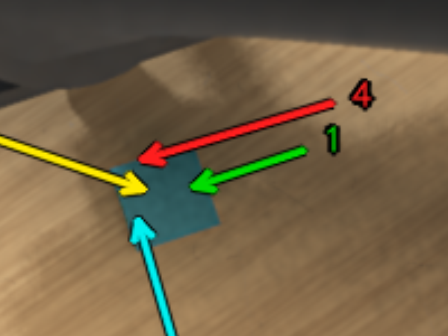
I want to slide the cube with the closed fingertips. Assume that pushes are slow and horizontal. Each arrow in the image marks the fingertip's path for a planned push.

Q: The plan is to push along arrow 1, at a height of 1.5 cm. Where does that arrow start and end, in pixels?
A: From [303, 150] to [194, 186]

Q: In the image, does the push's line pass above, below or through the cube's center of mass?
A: Through it

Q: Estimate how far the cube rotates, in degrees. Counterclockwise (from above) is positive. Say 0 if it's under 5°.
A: 0
